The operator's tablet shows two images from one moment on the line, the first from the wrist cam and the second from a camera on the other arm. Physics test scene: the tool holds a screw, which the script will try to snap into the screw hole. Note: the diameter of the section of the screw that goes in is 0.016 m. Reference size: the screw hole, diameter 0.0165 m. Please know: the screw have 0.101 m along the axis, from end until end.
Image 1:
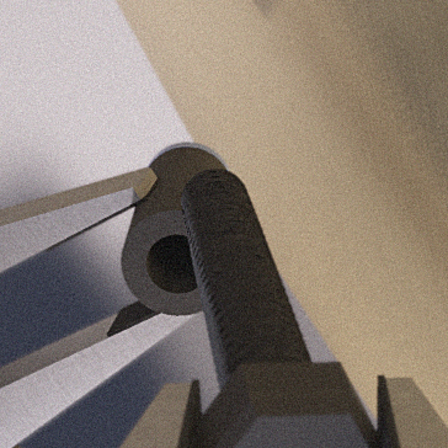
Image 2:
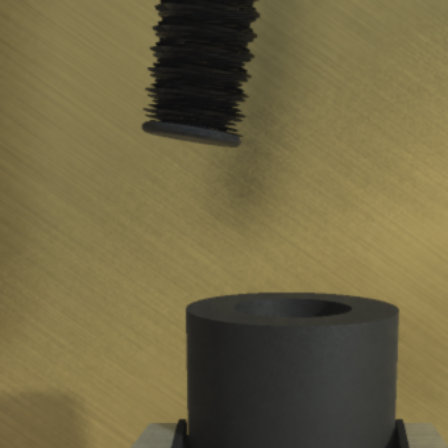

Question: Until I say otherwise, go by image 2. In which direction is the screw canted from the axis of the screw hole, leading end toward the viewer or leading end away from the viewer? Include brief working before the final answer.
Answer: If it were straight, the screw would be seen about 90° from end-on
It's seen about 93° from end-on
Its tail end leans 93 - 90 = 3° away from the viewer, so its leading end points toward the viewer
Answer: Toward
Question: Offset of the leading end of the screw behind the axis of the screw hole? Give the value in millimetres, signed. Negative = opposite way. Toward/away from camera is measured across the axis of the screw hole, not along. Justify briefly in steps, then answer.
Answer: Image 2: leading end at (191, 139), screw hole at (292, 307)
Image 1: leading end at (214, 199), screw hole at (177, 264)
Let g be the gap along the axis, d the offset away from image 2's camera, and s the offset to the right in image 2
s ≈ -14.7 mm
In image 2 it looks 25.6 mm out along the axis: 0.99 g + 0.16 d + 0.01 s = 25.6
In image 1 it looks 6.2 mm across the axis (right is positive): 0.73 d + 0.68 s = 6.2
Solving: g = 22.4 mm, d = 22.2 mm
Answer: 22.2
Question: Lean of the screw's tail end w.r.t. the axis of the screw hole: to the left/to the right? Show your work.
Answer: Leading end at (191, 139)
10 mm back along its center line: (199, 72)
If it were straight, that would be at (190, 71)
The difference has a component of 9.7 px to the right
At about 6.63 px/mm, that's 9.7 / 6.63 = 1.5 mm
Its tail end leans asin(1.5 / 10) = 9° that way, so its leading end points to the left
Answer: Right
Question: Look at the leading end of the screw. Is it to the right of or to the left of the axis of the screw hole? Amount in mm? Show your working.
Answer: Leading end at (191, 139), screw hole at (292, 307)
Gap along the axis ≈ 22.5 mm
Pushed straight in, it lands at (193, 285)
Its miss has a component of 98.8 px to the left
Scale that way ≈ 6.73 px/mm
Offset = 98.8 / 6.73 = 14.7 mm
Answer: 14.7 mm left
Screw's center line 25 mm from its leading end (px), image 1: (228, 246)
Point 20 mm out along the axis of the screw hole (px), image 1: (173, 294)
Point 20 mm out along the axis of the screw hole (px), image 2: (294, 159)
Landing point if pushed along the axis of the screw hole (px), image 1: (216, 172)
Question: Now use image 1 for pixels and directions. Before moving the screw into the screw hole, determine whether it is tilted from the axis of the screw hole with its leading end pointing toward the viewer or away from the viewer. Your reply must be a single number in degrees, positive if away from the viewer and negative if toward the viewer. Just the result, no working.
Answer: -4
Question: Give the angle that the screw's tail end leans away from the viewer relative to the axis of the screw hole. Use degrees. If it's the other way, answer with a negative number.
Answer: 4
